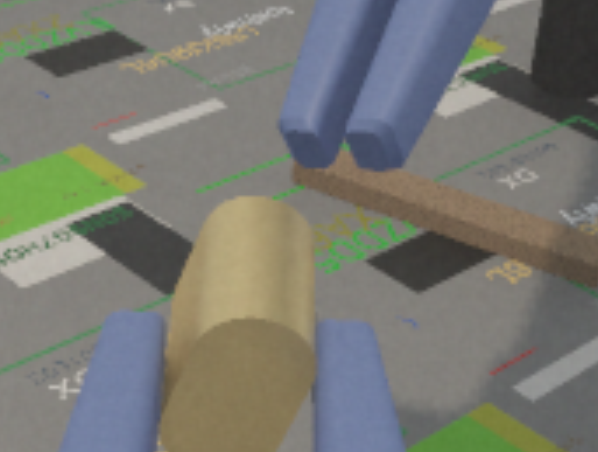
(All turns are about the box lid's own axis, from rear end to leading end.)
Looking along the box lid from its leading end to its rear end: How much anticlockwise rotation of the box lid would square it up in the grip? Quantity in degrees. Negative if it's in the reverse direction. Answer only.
-19
